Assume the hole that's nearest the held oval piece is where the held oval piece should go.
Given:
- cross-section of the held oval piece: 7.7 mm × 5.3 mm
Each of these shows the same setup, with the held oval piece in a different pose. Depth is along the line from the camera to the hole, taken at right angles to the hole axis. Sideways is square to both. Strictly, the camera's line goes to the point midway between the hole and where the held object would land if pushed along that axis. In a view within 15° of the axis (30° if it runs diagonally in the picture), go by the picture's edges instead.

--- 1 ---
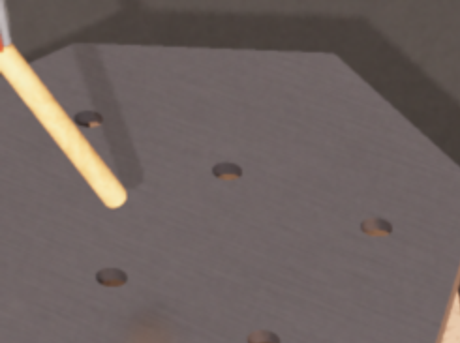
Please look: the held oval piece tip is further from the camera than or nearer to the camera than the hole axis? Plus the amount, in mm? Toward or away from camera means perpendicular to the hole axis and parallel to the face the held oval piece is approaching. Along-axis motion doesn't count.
4 mm further
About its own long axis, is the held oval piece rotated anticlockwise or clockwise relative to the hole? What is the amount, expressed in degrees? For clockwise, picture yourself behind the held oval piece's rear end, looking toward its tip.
26° clockwise
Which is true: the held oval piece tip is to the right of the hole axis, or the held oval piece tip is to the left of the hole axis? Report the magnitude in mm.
6 mm right
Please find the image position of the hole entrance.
(111, 277)
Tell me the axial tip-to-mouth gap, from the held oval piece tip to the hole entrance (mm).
19

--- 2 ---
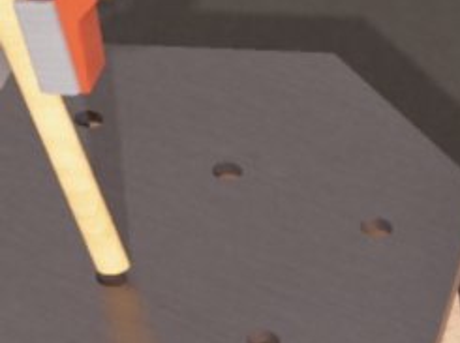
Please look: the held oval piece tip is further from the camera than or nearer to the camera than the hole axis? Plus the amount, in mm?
1 mm further
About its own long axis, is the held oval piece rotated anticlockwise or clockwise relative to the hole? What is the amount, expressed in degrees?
23° anticlockwise
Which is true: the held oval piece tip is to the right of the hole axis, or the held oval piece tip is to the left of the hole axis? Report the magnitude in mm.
1 mm right
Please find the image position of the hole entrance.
(111, 277)
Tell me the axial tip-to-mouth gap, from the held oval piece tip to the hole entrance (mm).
2

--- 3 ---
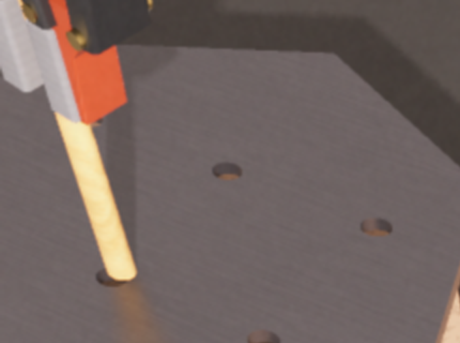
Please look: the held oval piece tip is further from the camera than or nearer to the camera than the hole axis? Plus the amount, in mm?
0 mm
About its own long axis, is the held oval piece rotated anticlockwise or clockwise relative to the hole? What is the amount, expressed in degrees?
2° clockwise
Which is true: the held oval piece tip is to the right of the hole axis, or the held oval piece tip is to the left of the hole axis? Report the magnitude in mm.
3 mm right
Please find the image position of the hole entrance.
(111, 277)
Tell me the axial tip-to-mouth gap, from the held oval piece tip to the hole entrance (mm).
1

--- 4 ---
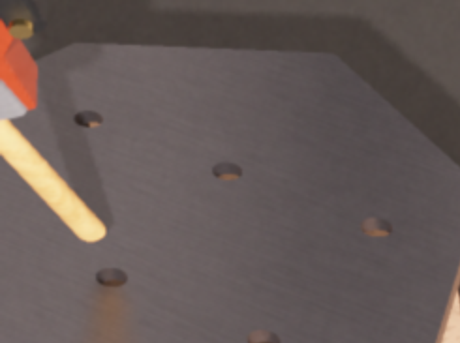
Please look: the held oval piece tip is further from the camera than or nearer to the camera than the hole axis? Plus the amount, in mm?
8 mm further
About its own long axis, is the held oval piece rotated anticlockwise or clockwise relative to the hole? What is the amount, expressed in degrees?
8° anticlockwise
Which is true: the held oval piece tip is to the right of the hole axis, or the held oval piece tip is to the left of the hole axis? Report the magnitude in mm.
1 mm left
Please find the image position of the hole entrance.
(111, 277)
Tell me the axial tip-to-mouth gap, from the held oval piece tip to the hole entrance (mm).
9
